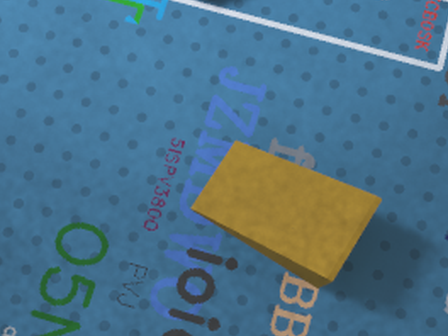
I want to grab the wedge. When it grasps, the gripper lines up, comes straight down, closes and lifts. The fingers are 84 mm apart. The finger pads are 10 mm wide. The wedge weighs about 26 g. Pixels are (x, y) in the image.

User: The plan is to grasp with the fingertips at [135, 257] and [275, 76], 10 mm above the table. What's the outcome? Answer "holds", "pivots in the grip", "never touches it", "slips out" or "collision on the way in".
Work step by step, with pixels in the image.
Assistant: Way in: clear.
Between the pads: nothing. They close 6 mm short of it.
Answer: never touches it
